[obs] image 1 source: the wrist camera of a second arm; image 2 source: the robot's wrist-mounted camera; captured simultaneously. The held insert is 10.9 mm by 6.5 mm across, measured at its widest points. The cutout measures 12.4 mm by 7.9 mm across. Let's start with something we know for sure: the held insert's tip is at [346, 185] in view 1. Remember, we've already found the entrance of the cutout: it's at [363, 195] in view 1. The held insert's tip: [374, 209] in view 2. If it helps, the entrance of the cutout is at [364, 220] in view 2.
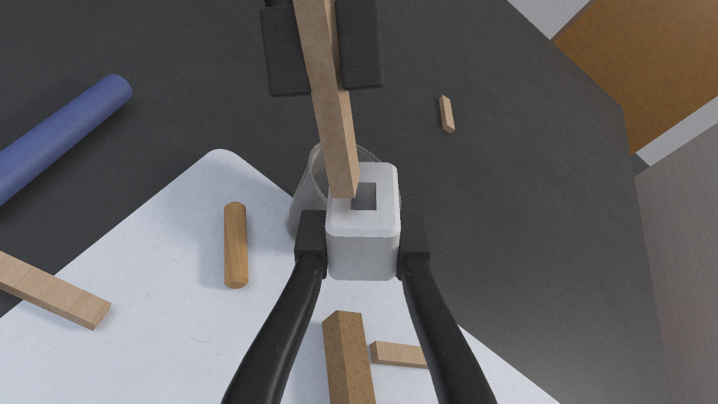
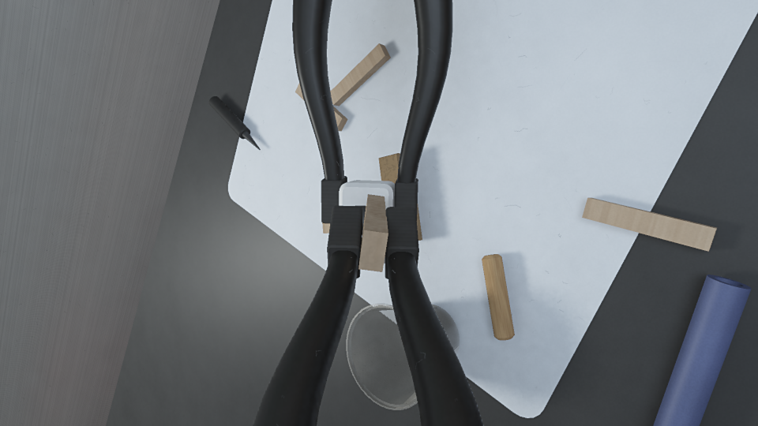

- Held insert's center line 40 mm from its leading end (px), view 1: [323, 47]
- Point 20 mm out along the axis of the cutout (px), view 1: [364, 144]
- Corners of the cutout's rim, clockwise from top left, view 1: [351, 182], [376, 182], [376, 210], [350, 209]
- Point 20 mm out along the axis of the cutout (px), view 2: [356, 228]
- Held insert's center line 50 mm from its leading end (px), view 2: [373, 244]
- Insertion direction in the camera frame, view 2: [0.11, -0.12, 0.99]
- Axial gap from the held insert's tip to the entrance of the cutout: 9.7 mm
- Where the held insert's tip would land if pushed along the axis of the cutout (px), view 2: [377, 206]
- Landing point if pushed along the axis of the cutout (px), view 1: [346, 209]

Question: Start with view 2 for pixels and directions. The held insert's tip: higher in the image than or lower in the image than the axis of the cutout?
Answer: Higher

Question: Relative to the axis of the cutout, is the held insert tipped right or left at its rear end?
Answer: Right

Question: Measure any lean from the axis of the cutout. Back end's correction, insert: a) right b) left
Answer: b

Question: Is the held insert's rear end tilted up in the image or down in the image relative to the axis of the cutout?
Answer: Down

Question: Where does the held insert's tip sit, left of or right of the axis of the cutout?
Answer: Right

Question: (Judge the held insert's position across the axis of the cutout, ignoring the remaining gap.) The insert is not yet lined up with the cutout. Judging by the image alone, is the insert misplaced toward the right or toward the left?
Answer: Toward the right

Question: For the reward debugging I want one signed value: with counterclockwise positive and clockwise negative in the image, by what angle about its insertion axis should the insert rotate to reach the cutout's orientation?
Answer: 7°

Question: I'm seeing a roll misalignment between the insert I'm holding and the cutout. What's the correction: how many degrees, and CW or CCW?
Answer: 7° CCW

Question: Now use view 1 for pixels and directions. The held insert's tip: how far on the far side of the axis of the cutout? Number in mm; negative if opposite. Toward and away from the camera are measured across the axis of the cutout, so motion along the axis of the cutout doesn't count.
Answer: -5.9
